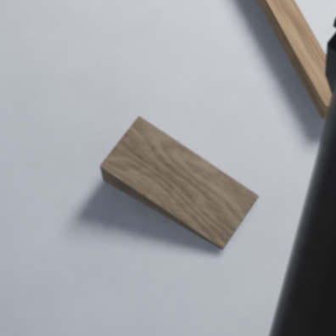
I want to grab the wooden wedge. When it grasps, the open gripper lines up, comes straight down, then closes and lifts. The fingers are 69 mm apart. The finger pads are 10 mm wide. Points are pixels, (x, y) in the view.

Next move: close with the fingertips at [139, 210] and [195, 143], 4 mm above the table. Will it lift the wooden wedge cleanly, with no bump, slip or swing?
Yes.
